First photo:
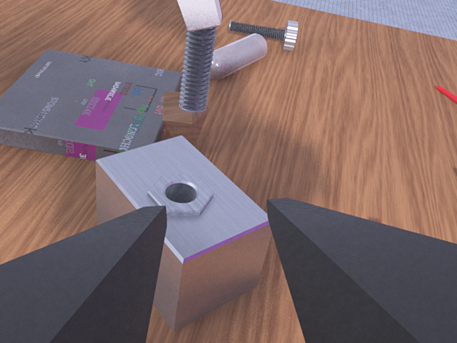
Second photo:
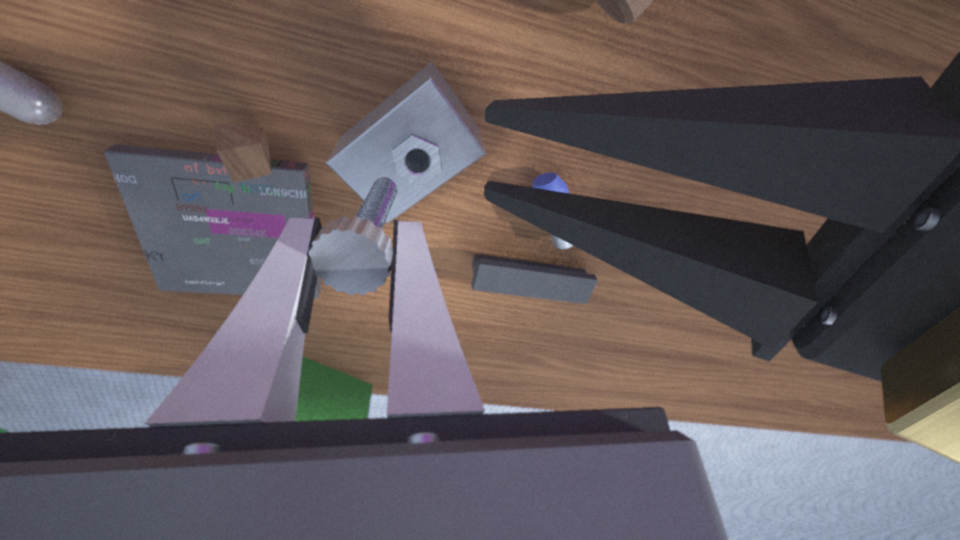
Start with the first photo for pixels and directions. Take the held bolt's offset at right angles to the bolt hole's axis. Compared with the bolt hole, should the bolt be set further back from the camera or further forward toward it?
Further forward

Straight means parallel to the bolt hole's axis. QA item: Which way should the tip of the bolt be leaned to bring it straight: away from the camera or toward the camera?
The tip should be leaned 6° away from the camera.

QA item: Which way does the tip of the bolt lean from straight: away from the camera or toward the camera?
The tip leans 6° toward the camera.
